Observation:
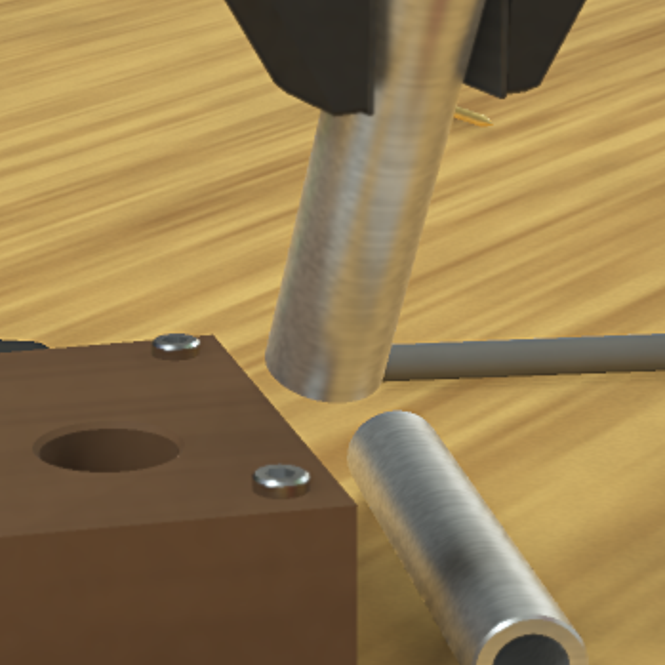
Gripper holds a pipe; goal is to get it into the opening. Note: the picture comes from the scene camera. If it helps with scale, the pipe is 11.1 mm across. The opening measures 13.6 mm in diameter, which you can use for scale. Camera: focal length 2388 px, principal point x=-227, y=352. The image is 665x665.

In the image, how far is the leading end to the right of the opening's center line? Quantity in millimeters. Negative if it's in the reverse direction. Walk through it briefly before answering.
Leading end at x=323, y=365, opening at x=108, y=446
Gap along the axis ≈ 8.4 mm
Pushed straight in, it lands at x=323, y=449
Its miss has a component of 215.3 px right
Scale that way ≈ 10.55 px/mm
Offset = 215.3 / 10.55 = 20.4 mm
Answer: 20.4

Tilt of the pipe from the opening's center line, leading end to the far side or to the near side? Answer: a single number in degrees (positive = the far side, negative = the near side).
20

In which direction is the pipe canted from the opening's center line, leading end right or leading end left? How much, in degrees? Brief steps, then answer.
Leading end at x=323, y=365
30 mm back along its center line: x=390, y=96
If it were straight, that would be at x=323, y=50
The difference has a component of 60.2 px right
At about 11.62 px/mm, that's 60.2 / 11.62 = 5.2 mm
Its tail end leans asin(5.2 / 30) = 10° that way, so its leading end points left
Answer: 10° left

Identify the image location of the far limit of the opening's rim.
x=110, y=422

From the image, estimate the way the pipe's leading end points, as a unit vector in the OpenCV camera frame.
[-0.05, 0.78, 0.63]

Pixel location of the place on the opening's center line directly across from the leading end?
x=106, y=363
